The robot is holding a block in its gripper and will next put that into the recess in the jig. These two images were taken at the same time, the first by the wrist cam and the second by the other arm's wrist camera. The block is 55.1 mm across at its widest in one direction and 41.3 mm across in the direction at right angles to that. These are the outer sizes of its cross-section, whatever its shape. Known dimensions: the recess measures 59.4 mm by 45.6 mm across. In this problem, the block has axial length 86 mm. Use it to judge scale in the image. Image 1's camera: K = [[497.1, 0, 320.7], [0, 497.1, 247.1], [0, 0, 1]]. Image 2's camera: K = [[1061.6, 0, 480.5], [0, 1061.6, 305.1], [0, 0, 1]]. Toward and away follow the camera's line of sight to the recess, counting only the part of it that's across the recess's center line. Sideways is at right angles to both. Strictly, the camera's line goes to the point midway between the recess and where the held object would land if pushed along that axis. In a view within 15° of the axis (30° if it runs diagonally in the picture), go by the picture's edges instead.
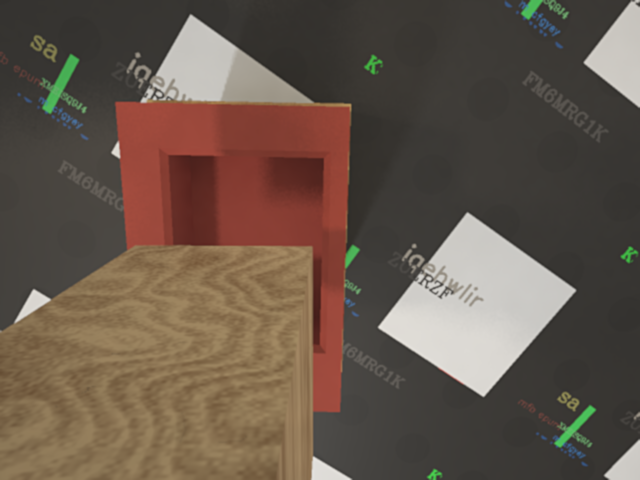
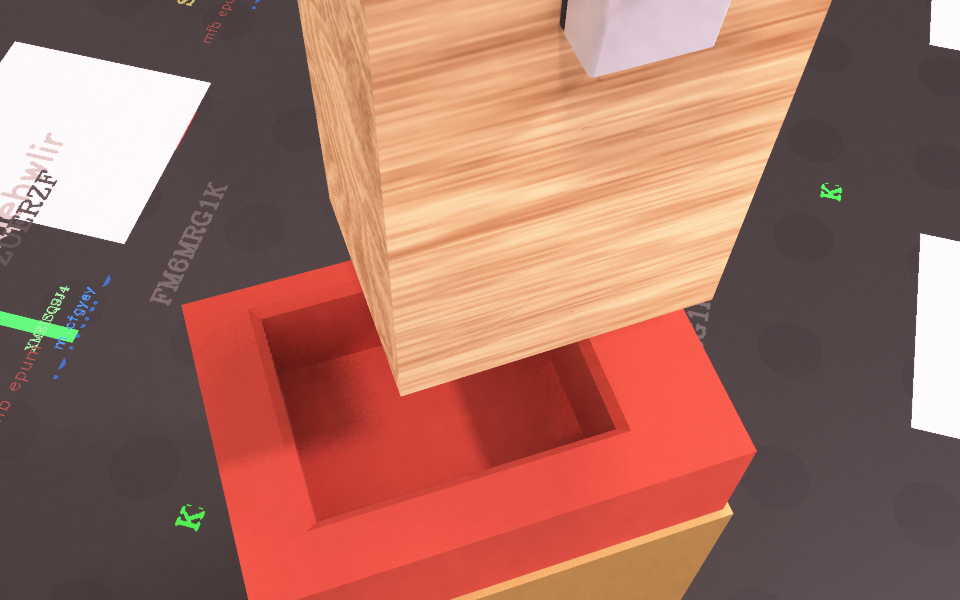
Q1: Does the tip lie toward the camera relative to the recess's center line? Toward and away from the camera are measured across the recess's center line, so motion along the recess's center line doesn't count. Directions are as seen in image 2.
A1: no

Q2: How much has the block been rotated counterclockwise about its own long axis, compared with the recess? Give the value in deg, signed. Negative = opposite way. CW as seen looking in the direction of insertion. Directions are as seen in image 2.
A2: 1

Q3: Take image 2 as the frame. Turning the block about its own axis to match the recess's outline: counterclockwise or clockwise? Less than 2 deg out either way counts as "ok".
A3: ok

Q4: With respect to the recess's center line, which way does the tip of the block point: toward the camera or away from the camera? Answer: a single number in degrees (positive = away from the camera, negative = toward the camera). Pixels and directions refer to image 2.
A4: 1

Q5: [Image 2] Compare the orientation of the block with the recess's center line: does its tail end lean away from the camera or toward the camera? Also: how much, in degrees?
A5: toward, 1 deg

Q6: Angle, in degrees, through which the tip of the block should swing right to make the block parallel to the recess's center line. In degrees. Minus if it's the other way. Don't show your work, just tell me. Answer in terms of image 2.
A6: 0

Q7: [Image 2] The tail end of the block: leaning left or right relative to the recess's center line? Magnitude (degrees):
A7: 0 deg
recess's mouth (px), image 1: (246, 256)
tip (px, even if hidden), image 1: (229, 352)
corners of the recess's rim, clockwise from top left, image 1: (166, 155), (323, 158), (319, 347), (176, 344)
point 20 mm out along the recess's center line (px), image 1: (235, 276)
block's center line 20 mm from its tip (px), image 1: (210, 396)
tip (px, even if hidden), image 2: (515, 250)
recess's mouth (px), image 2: (433, 368)
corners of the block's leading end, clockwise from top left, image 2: (335, 203), (611, 128), (705, 299), (403, 393)
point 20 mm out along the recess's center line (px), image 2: (431, 315)
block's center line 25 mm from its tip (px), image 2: (524, 158)
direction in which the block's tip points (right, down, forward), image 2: [-0.02, 0.52, 0.85]
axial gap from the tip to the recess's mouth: 32.7 mm
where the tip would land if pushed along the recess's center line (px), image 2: (508, 344)
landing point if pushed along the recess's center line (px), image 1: (249, 305)
